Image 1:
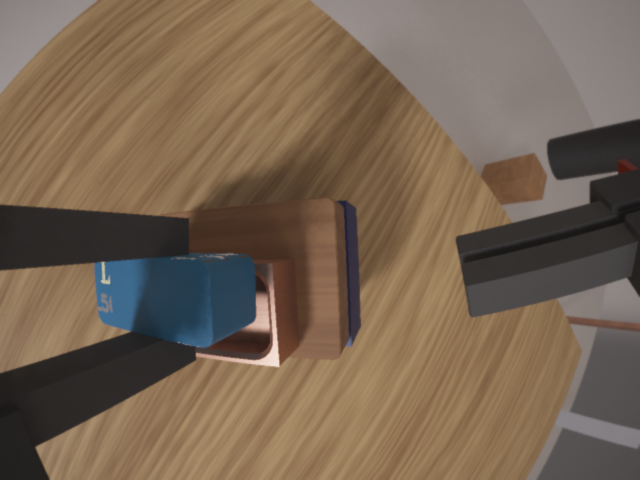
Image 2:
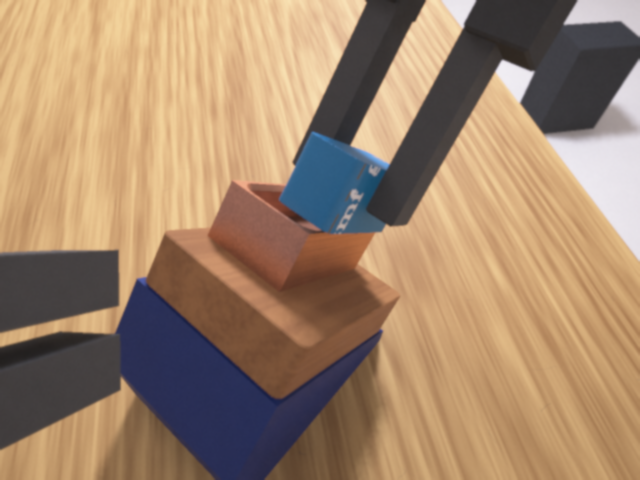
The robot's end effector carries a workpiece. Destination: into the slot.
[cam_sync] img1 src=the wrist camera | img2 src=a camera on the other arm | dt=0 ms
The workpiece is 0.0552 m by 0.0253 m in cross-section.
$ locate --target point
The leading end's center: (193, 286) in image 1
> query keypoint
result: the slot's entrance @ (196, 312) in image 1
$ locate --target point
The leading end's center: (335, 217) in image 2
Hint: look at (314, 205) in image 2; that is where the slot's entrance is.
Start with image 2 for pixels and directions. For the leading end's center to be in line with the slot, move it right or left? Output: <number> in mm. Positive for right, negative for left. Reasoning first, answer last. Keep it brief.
Leading end at (335, 217), slot at (314, 205)
Gap along the axis ≈ 0.9 mm
Pushed straight in, it lands at (334, 219)
Its miss has a component of 23.5 px right
Scale that way ≈ 2.44 px/mm
Offset = 23.5 / 2.44 = 9.6 mm
Answer: -9.6
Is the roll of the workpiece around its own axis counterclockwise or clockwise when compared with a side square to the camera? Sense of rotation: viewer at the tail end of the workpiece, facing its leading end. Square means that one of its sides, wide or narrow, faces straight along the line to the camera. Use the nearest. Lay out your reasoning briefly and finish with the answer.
Across its leading end, its midline runs from (312, 201) to (359, 233)
Square to the camera, that would run from (307, 202) to (362, 231)
So it's rolled about 24° clockwise
Answer: Clockwise
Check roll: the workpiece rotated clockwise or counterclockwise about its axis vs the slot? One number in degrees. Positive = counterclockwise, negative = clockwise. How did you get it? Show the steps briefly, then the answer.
Across its leading end, its midline runs from (312, 201) to (359, 233)
Matched to the slot, that would run from (311, 201) to (360, 233)
So it's rolled about 2° clockwise
Answer: -2
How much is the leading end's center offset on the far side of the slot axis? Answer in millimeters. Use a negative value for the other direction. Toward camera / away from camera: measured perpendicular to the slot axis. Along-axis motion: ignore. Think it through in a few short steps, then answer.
Image 2: leading end at (335, 217), slot at (314, 205)
Image 1: leading end at (193, 286), slot at (196, 312)
Let g be the gap along the axis, d the offset away from image 2's camera, and s the offset to the right in image 2
s ≈ 9.6 mm
In image 2 it looks -0.2 mm out along the axis: 0.97 g + 0.24 d - 0.01 s = -0.2
In image 1 it looks -1.9 mm out along the axis: 0.63 g + 0.78 d + 0.07 s = -1.9
Solving: g = 0.9 mm, d = -4.0 mm
Answer: -4.0
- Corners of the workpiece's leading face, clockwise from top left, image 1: (143, 252), (254, 253), (257, 326), (147, 310)
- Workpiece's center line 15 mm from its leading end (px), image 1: (167, 291)
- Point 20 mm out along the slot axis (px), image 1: (163, 323)
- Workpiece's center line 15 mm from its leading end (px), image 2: (352, 184)
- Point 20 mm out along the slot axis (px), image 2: (336, 162)
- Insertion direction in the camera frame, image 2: [-0.45, 0.84, 0.30]
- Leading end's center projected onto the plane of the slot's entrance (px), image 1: (194, 285)
